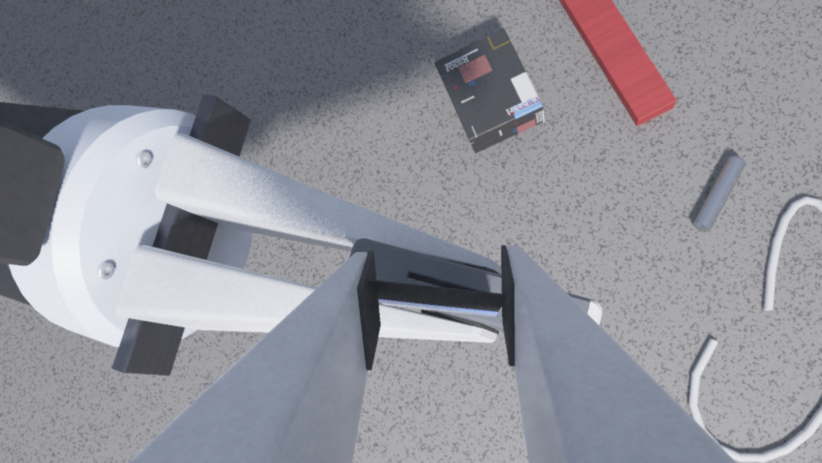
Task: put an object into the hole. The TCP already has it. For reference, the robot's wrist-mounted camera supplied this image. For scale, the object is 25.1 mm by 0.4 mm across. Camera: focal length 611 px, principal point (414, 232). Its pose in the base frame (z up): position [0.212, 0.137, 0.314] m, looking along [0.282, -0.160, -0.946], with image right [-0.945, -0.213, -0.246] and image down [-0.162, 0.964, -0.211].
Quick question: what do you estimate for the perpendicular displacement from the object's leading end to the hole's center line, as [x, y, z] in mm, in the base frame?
[-4.3, -5.6, -0.8]
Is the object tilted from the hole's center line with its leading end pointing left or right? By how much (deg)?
0 degrees
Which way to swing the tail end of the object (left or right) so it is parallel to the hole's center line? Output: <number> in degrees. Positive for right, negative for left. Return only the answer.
0
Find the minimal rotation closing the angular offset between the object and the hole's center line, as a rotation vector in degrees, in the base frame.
[-3, 0, -1]
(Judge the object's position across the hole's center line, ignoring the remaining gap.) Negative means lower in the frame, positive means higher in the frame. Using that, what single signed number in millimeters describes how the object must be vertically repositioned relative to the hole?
+4.6 mm
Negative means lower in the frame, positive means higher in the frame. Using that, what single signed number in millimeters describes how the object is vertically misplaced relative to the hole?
-4.6 mm
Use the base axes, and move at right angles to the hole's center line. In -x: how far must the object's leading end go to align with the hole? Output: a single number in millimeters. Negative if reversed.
4.3
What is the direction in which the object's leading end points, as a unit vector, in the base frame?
[0.17, 0.05, -0.98]
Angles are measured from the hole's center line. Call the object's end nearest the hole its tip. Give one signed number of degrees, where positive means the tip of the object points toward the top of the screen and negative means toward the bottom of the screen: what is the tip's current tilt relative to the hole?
-3
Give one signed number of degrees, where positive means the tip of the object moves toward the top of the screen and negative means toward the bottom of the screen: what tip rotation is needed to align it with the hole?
3
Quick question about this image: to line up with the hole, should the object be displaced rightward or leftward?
It should be displaced rightward.
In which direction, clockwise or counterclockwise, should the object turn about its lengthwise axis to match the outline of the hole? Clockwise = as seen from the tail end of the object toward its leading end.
clockwise
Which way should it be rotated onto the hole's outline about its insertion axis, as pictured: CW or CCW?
CW
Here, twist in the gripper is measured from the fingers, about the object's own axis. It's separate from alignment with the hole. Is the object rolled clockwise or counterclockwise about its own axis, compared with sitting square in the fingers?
clockwise
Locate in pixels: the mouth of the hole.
(463, 289)
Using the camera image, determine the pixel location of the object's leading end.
(439, 309)
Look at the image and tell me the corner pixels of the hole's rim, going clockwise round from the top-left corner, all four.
(408, 271), (520, 302), (519, 308), (407, 277)
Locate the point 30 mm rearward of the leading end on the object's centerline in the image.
(434, 291)
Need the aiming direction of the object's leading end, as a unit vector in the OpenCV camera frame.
[0.07, 0.23, 0.97]
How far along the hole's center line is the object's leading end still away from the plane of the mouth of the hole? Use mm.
Unclear from nearly end-on: roughly 0 to 7 mm. A side view would settle it.
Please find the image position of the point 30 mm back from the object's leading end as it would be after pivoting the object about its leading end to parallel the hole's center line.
(432, 300)
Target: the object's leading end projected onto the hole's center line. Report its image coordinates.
(463, 289)
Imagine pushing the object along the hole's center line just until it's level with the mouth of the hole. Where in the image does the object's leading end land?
(439, 310)
